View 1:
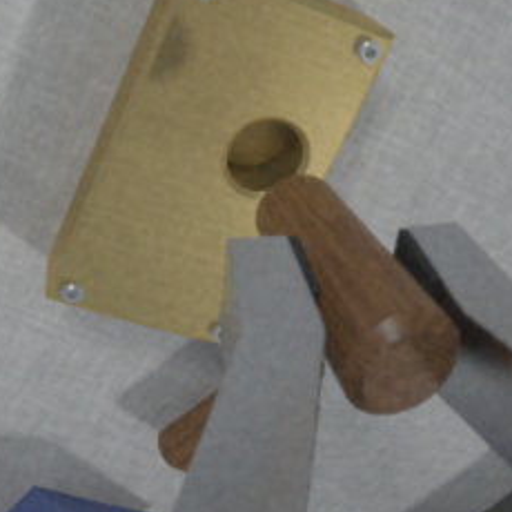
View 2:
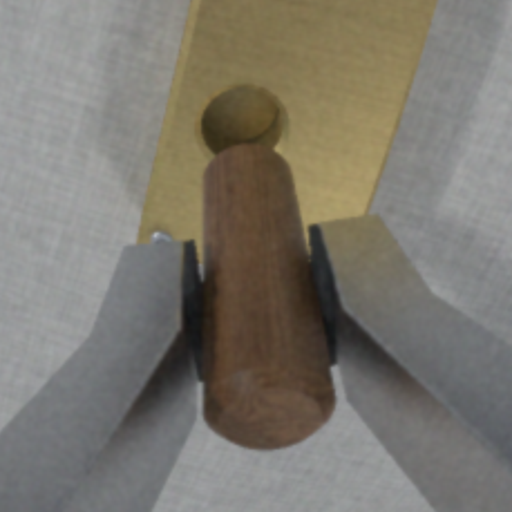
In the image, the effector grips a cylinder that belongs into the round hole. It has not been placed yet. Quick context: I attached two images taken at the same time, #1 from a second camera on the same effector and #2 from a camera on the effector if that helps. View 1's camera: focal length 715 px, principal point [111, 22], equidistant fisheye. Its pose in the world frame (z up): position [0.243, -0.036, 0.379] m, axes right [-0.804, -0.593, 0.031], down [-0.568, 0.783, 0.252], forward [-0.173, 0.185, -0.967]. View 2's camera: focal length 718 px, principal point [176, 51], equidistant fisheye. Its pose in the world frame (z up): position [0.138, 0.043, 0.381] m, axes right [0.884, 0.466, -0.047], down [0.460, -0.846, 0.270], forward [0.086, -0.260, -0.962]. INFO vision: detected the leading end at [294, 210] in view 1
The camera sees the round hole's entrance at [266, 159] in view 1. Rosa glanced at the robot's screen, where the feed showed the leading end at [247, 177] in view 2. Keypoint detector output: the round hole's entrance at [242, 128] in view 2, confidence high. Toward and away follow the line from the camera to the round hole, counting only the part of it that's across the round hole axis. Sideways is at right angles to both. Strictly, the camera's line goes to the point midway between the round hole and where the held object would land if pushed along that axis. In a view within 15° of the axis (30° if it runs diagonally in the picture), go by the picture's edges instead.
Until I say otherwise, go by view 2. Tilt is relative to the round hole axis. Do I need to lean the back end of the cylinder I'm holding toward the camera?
Yes.
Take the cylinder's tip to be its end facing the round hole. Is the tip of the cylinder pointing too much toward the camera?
Yes
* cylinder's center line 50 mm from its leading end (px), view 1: [393, 350]
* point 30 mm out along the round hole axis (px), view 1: [303, 228]
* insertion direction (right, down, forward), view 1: [-0.03, -0.25, 0.97]
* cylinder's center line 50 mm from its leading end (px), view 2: [267, 387]
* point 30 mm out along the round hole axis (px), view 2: [248, 192]
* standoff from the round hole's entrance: 23.6 mm
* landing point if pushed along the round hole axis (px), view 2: [242, 129]
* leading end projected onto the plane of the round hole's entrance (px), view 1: [266, 158]
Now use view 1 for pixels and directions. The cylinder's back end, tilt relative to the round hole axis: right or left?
right
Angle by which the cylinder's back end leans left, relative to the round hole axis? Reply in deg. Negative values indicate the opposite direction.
-3
